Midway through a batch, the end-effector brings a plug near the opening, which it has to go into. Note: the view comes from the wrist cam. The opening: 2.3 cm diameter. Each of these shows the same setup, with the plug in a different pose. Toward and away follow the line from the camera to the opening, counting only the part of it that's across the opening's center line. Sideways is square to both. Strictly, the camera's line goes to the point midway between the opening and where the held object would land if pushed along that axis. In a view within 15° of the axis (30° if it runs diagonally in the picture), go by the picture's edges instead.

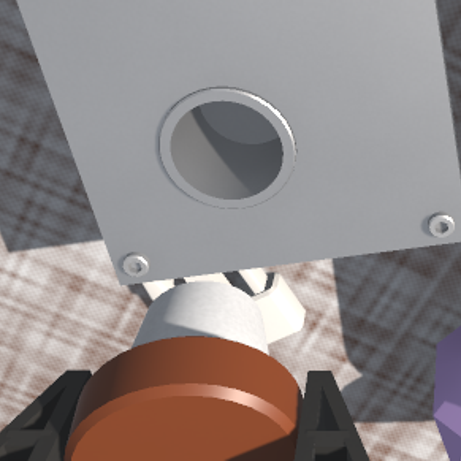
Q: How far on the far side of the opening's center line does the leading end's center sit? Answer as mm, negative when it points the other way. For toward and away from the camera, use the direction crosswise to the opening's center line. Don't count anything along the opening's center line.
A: 5.0

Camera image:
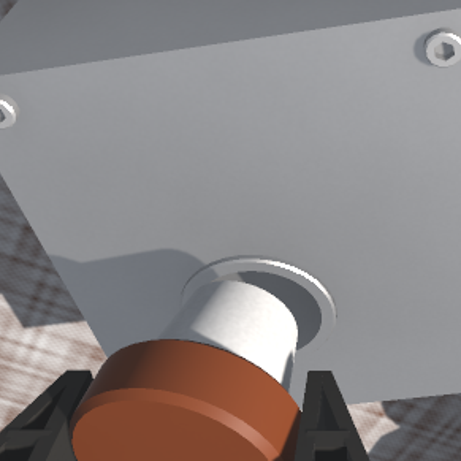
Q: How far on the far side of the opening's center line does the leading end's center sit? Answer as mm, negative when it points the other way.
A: -12.6

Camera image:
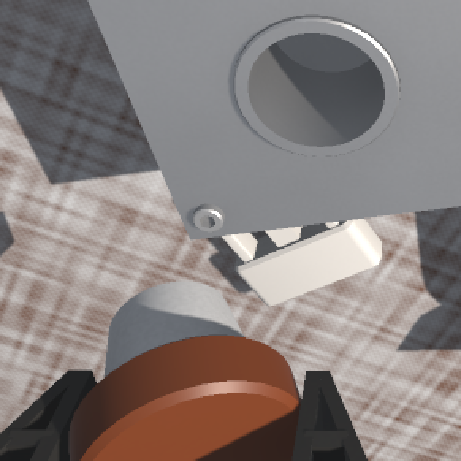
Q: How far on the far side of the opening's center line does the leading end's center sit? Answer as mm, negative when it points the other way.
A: 31.3
